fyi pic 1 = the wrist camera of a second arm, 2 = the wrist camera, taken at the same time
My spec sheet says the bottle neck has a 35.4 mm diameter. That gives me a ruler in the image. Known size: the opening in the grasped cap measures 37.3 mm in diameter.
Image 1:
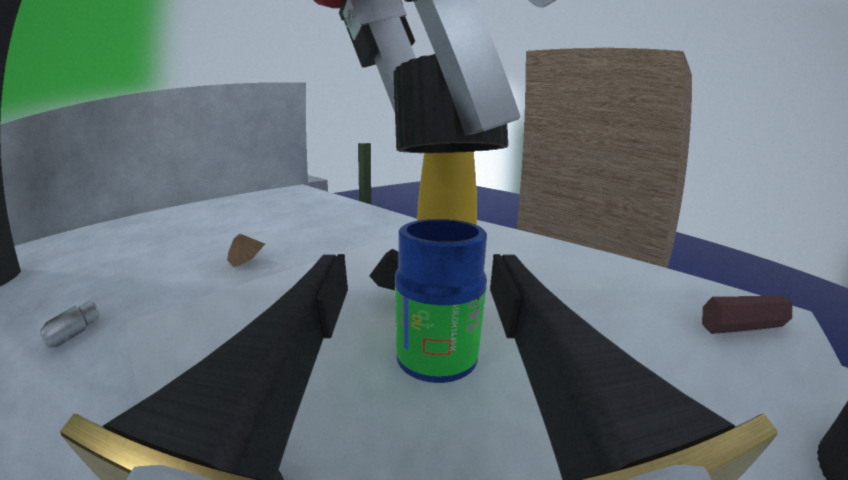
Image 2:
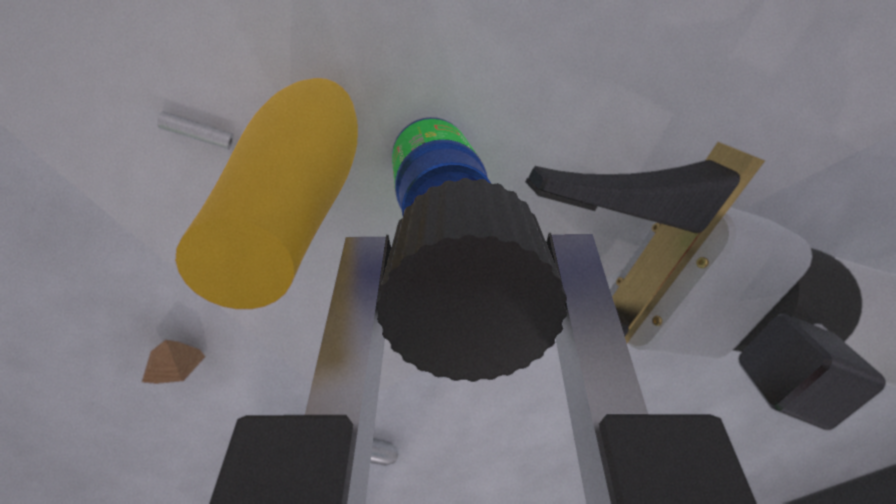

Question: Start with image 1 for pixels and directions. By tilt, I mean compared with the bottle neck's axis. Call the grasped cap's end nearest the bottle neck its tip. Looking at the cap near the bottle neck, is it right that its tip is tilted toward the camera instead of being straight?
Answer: Yes
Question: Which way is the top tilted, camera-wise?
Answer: Away from the camera.
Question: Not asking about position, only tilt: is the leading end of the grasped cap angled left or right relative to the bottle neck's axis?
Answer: right
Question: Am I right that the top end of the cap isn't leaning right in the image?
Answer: Yes
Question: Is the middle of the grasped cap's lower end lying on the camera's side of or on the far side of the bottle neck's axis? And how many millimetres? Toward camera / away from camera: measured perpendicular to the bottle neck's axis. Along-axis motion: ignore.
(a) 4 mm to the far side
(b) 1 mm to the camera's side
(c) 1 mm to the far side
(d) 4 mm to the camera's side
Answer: c
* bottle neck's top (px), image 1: (442,229)
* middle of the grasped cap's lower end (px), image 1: (452,148)
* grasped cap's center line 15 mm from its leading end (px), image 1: (450,110)
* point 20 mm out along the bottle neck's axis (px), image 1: (444,180)
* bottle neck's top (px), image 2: (450,209)
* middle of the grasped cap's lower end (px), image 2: (467,247)
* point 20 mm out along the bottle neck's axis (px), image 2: (460,236)
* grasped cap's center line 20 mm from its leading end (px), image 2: (469,288)
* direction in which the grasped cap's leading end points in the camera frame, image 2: [0.01, -0.52, 0.85]
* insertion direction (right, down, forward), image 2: [-0.15, -0.52, 0.84]
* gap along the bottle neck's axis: 32 mm
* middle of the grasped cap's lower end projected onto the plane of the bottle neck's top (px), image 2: (450,202)
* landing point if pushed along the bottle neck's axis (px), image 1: (449,229)
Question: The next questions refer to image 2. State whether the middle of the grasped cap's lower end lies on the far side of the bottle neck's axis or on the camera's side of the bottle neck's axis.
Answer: camera's side
